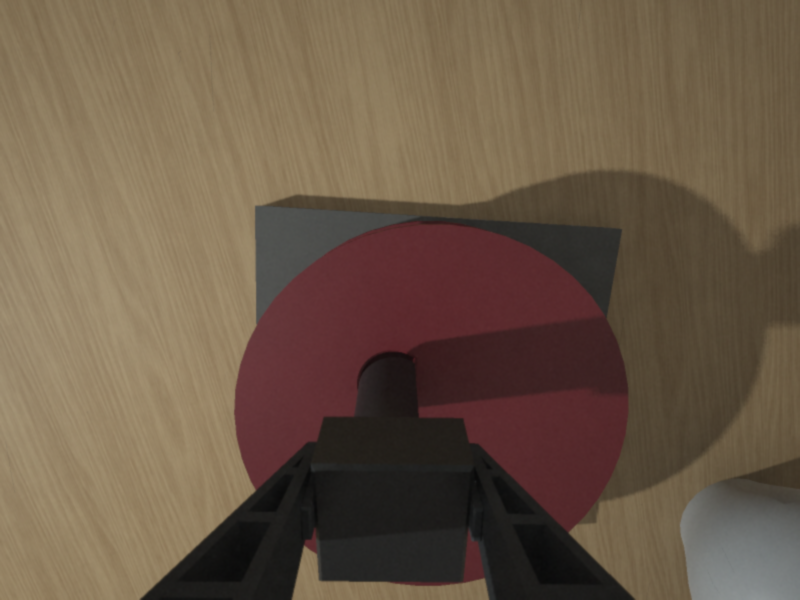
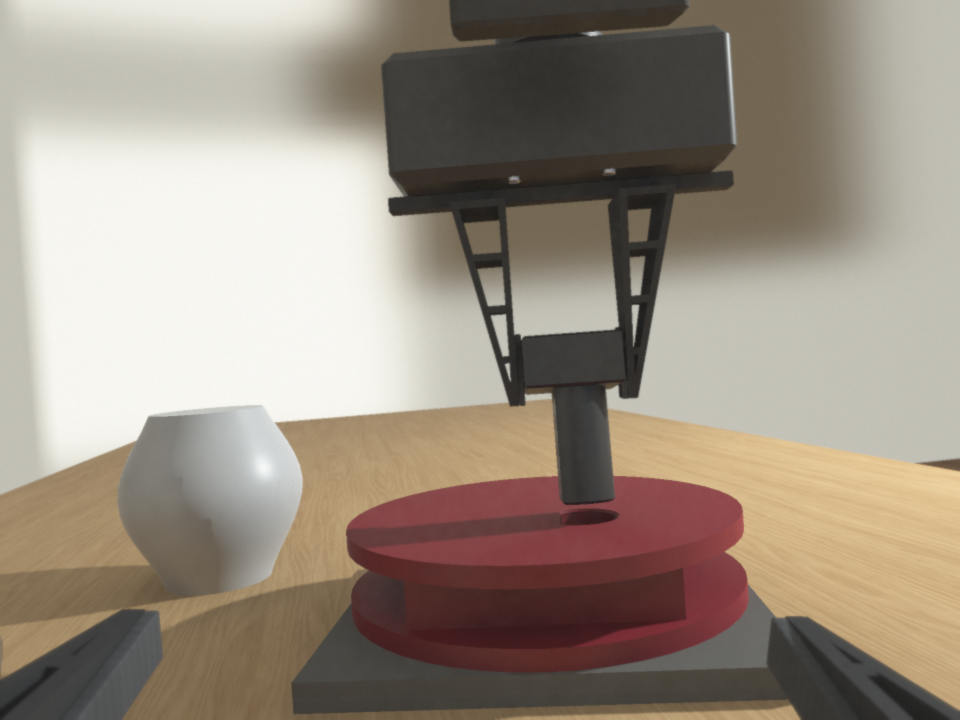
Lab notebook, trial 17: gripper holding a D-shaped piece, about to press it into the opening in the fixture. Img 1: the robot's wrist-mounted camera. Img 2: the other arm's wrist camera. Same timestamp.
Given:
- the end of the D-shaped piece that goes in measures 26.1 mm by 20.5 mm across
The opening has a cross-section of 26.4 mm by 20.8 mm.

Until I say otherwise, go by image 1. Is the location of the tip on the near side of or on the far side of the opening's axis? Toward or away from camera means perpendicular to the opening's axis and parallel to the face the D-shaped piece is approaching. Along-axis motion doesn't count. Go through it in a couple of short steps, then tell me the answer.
Image 1: tip at (393, 387), opening at (393, 384)
Image 2: tip at (580, 502), opening at (582, 516)
Let g be the gap along the axis, d the offset away from image 1's camera, and s the offset to the right in image 1
s ≈ 0.2 mm
In image 1 it looks 1.0 mm out along the axis: 0.41 g + 0.91 d = 1.0
In image 2 it looks 5.4 mm out along the axis: 0.98 g + 0.22 d - 0.02 s = 5.4
Solving: g = 5.9 mm, d = -1.5 mm
Final answer: Near side
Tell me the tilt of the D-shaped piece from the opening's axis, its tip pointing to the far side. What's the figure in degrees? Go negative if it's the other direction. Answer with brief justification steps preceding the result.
If it were straight, the D-shaped piece would be seen about 24° from end-on
It's seen about 32° from end-on
Its tail end leans 32 - 24 = 8° to the far side, so its tip points to the near side
Final answer: -8
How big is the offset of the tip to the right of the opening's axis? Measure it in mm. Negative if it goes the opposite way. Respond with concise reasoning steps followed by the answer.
Tip at (393, 387), opening at (393, 384)
Gap along the axis ≈ 5.8 mm
Pushed straight in, it lands at (394, 380)
Its miss has a component of 0.5 px right
Scale that way ≈ 2.58 px/mm
Offset = 0.5 / 2.58 = 0.2 mm
Final answer: 0.2
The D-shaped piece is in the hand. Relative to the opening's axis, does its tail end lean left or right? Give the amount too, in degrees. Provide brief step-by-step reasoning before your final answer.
Tip at (393, 387)
50 mm back along its center line: (392, 488)
If it were straight, that would be at (392, 467)
The difference has a component of 0.2 px right
At about 3.82 px/mm, that's 0.2 / 3.82 = 0.1 mm
Its tail end leans asin(0.1 / 50) = 0° that way
Final answer: 0°
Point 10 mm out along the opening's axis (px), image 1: (393, 395)
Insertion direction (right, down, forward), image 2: [0.07, 1.00, 0.01]
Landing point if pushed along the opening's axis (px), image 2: (581, 517)
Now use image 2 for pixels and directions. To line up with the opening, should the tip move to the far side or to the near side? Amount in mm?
Far side, 1.5 mm
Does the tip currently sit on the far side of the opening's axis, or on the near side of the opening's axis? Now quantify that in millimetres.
Near side, 1.5 mm
